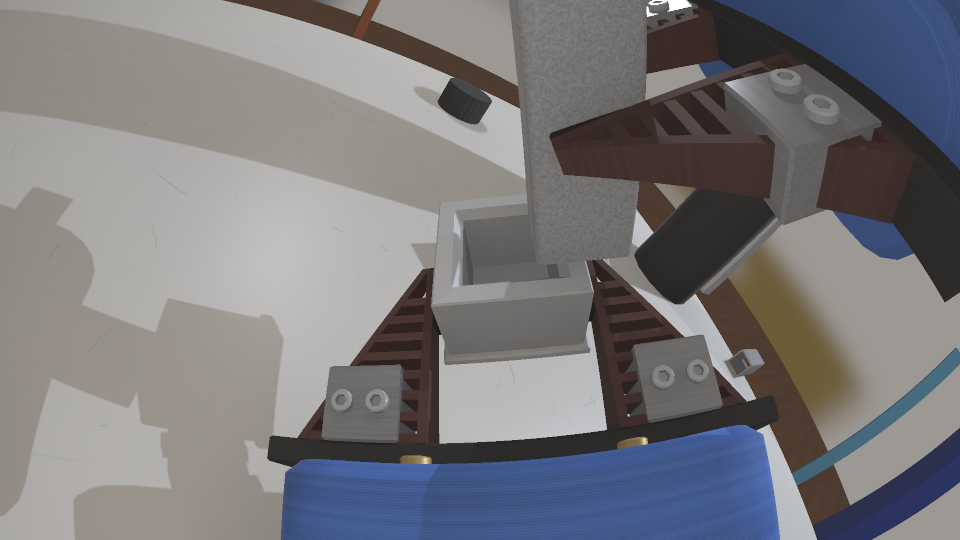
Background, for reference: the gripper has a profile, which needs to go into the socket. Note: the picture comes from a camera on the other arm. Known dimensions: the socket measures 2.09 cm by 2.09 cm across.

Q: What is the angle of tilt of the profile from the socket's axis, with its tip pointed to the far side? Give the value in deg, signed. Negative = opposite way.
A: -9
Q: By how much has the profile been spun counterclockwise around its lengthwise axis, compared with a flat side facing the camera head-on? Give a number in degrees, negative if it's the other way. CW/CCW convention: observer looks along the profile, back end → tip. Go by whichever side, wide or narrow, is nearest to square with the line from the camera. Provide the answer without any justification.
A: 13
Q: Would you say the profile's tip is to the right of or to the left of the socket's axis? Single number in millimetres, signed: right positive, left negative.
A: 15.6
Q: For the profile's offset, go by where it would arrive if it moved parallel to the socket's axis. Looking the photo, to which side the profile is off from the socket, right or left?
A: Right
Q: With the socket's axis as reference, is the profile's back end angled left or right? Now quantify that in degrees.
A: Left, 1 degree
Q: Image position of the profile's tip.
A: (576, 232)
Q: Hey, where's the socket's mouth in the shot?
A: (507, 240)
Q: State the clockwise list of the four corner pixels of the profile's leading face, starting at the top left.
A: (527, 212), (607, 206), (632, 256), (537, 265)
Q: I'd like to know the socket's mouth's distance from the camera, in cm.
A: 8.7 cm
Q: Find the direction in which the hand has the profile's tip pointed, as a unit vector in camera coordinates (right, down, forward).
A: [0.13, 0.76, 0.64]
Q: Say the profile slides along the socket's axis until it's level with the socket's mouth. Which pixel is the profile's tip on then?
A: (575, 238)
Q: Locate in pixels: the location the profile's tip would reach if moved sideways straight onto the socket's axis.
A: (506, 234)
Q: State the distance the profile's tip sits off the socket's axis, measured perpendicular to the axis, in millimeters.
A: 15.6 mm
